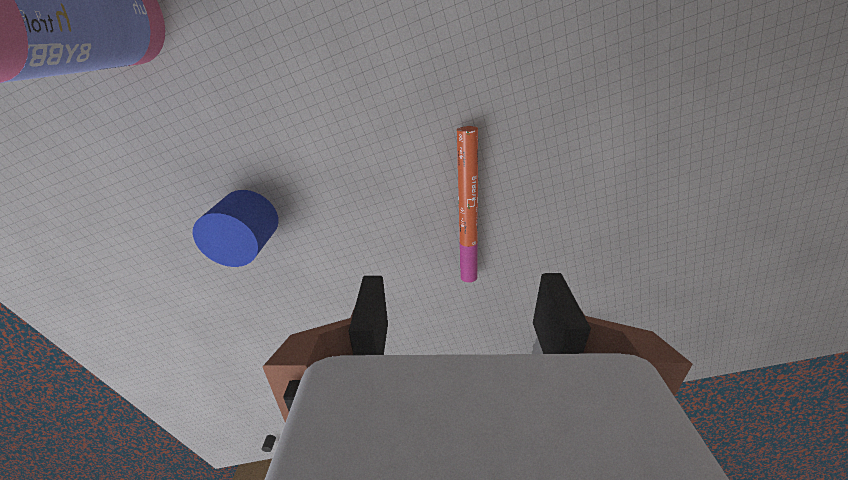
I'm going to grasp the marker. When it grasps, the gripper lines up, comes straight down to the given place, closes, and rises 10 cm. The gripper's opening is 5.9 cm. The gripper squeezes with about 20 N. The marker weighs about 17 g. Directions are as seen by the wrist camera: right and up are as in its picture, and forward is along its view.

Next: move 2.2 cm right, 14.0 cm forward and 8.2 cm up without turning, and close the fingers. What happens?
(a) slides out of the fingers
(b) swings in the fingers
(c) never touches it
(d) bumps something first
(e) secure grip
e
